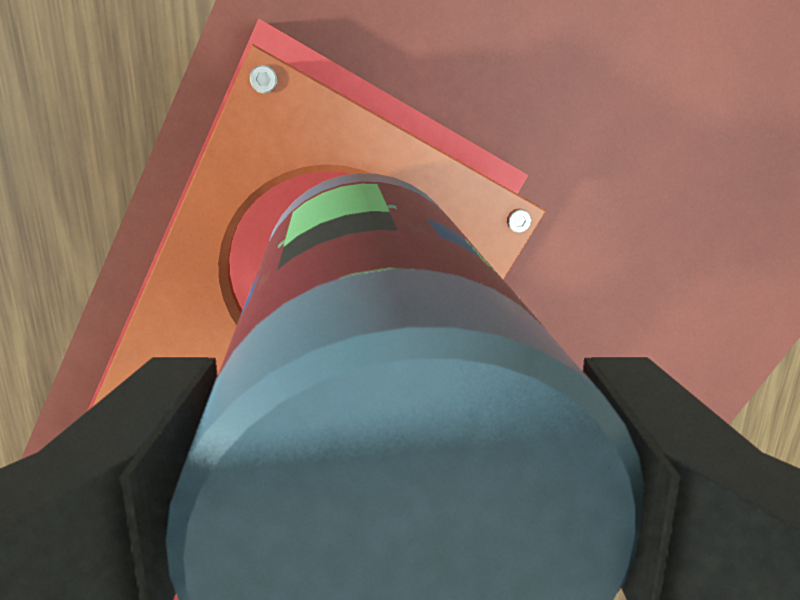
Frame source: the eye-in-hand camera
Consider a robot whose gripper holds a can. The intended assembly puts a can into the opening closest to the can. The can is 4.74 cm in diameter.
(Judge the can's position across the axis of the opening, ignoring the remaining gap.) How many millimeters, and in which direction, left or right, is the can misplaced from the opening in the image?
9 mm, right
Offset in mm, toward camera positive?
3 mm
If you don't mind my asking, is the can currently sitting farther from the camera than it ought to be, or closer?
closer
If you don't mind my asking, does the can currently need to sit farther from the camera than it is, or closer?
farther
